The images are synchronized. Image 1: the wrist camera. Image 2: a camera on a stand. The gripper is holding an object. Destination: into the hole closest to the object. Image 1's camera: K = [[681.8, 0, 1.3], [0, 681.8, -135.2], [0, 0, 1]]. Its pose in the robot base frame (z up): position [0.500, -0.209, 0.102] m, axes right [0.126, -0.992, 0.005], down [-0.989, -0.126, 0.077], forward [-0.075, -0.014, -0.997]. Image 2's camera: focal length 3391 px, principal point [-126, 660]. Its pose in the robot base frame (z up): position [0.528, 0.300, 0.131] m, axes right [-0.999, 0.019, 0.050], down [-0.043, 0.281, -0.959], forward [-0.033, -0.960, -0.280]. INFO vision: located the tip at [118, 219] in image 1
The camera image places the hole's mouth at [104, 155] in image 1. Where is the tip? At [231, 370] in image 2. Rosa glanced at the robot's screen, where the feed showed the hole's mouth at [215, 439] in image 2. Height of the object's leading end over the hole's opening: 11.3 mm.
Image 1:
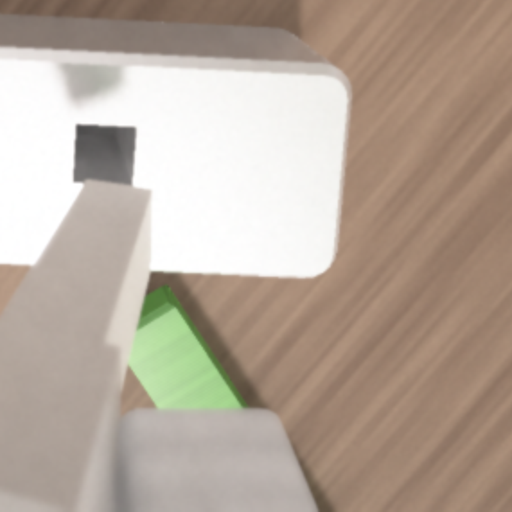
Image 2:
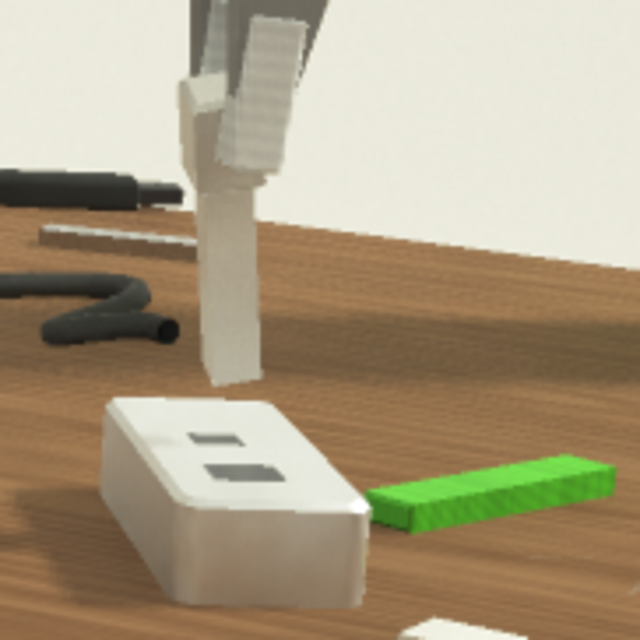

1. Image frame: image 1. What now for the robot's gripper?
Swing the object's back end 14° right and 17° away from the camera, pivoting on its tip. Turn it 3° clockwise, as seen from its back end. Move the object 1 mm right and 2 mm towards the camera. Then guide it straight in.

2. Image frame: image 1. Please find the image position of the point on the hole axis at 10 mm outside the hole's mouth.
[117, 198]

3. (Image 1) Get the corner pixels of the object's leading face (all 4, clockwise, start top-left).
[86, 179], [153, 188], [152, 260], [84, 249]

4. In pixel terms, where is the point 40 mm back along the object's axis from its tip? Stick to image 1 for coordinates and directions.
[15, 469]

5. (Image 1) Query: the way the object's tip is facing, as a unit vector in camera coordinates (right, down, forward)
[0.31, 0.12, 0.94]

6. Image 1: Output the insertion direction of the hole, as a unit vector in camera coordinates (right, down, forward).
[0.00, -0.08, 1.00]

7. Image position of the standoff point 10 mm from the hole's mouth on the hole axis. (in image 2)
[220, 377]

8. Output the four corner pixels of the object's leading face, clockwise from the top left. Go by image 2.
[202, 362], [249, 354], [261, 378], [213, 386]

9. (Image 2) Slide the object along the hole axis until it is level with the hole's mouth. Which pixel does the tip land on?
[226, 439]

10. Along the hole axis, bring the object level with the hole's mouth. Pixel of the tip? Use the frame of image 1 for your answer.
[103, 167]

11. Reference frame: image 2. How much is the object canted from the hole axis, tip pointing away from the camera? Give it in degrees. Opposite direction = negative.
21

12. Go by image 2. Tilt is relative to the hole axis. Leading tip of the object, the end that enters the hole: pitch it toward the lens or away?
Toward the lens

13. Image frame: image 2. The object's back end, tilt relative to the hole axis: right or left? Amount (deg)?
Left, 6°
